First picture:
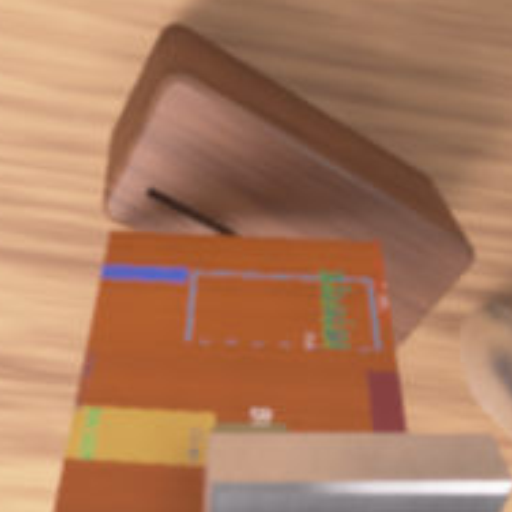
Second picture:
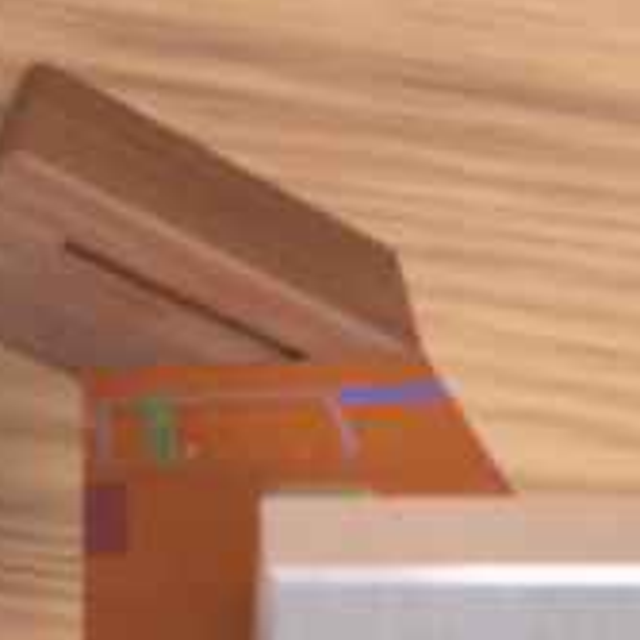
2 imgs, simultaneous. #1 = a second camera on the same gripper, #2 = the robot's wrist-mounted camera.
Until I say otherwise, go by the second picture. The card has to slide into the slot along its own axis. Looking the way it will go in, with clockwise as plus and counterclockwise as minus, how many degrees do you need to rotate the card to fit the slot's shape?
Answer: +28°
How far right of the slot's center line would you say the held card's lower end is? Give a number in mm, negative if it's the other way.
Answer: +5
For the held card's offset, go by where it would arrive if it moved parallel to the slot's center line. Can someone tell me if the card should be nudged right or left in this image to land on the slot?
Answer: It should be nudged left.
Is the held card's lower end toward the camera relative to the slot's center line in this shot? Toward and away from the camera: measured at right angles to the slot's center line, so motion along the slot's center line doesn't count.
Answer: no
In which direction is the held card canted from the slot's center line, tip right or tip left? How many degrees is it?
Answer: left, 5 deg
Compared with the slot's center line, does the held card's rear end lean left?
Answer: no
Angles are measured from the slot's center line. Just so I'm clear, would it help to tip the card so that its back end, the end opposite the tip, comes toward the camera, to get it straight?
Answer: No
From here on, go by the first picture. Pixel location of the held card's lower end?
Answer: (243, 237)
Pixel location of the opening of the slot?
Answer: (264, 252)
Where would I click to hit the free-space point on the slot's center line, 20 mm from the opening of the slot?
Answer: (274, 301)
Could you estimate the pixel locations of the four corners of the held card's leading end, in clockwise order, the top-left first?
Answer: (116, 229), (373, 240), (372, 244), (117, 233)
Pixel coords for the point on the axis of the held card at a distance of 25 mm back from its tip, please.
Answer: (241, 320)
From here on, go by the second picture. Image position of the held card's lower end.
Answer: (255, 363)
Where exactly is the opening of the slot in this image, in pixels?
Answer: (224, 321)
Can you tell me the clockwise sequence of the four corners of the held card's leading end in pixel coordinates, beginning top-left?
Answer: (91, 367), (416, 354), (415, 359), (92, 372)
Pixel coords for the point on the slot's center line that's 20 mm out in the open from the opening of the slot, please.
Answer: (227, 394)
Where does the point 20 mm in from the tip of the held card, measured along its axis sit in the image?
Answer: (273, 419)
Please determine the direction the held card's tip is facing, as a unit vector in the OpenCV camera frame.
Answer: [-0.08, -0.55, 0.83]
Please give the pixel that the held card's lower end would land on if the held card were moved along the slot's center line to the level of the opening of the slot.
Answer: (254, 350)
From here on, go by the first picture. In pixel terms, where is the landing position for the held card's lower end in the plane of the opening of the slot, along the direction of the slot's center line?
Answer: (242, 228)
